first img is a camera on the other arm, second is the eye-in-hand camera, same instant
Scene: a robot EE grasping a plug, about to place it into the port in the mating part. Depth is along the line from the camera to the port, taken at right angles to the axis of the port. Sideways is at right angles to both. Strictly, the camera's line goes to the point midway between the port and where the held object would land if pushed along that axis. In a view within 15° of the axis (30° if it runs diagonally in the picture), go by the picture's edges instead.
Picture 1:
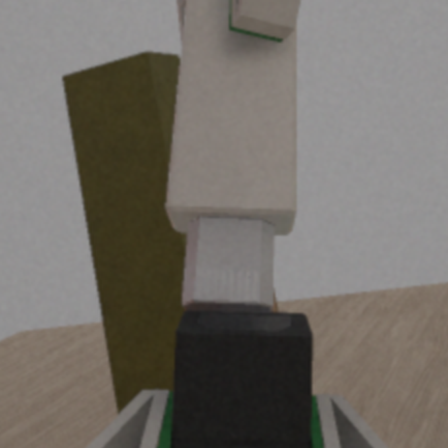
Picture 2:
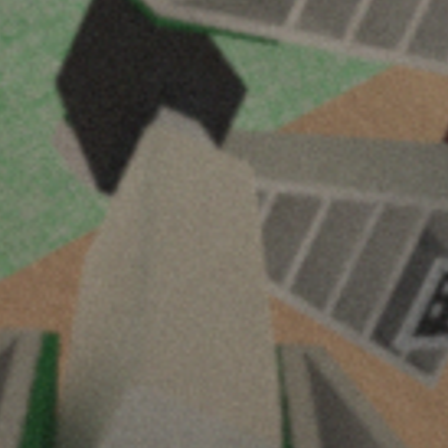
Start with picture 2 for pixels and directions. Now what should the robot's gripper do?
Swing the plug's back end 13° right and 16° away from the camera, pivoting on its tip. Shift the plug 1.7 mm right and 1.6 mm toward the camera. Then slide it straight in.
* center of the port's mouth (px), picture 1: (244,322)
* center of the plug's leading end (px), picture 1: (227,307)
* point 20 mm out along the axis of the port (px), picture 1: (249,170)
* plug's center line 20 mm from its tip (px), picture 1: (234,165)
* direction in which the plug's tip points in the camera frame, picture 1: [-0.03, 0.87, -0.48]
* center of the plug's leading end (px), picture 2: (170,165)
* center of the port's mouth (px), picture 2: (173,138)
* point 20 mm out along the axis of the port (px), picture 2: (235,250)
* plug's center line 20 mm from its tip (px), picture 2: (166,261)
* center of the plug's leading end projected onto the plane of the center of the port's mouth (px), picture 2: (165,156)
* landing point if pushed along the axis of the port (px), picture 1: (227,321)
